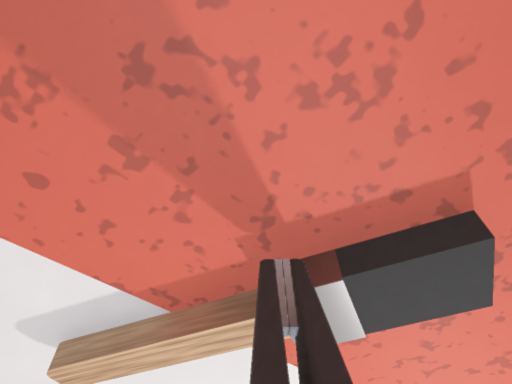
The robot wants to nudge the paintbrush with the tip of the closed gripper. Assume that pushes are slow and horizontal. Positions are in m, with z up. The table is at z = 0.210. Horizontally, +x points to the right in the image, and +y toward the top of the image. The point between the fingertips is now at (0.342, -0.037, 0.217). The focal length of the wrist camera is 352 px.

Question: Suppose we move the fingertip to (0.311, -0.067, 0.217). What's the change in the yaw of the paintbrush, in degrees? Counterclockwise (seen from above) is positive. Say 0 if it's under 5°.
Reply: 0
